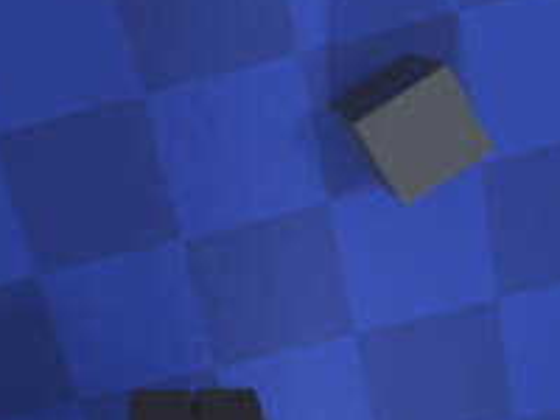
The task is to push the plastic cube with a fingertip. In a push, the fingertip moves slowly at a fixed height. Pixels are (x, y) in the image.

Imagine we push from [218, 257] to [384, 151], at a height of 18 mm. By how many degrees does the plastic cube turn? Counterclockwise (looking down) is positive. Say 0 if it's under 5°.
0

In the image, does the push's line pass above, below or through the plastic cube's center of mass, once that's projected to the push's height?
Through it

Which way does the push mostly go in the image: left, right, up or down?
right
